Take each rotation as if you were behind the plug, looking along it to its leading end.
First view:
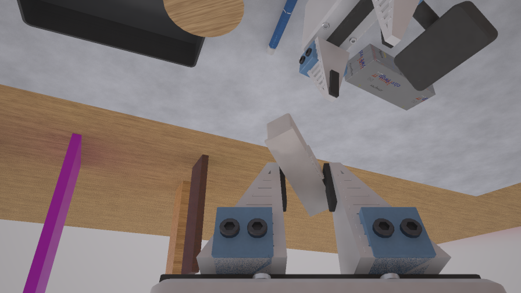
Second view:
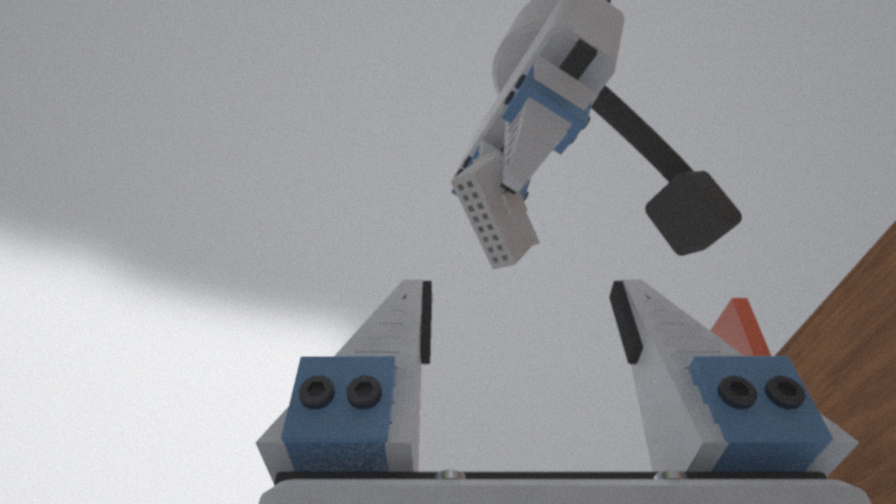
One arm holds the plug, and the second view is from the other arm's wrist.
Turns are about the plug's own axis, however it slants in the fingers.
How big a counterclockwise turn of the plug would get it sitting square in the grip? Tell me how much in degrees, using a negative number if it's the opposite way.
-29

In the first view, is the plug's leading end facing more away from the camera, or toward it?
Away
